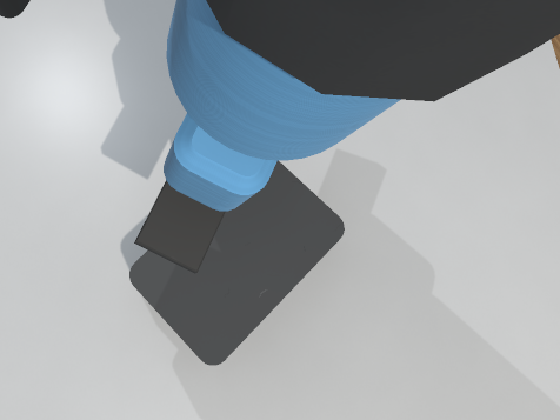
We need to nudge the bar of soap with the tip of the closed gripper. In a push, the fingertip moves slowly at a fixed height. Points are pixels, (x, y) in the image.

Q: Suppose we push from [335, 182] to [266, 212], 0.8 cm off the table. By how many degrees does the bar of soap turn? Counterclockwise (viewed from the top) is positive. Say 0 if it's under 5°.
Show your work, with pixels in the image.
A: In the image, it goes mostly left.
The center of mass is at [236, 255].
The push's line passes above the center of mass.
Pushing left, above the center of mass, turns it counterclockwise.
Answer: 8
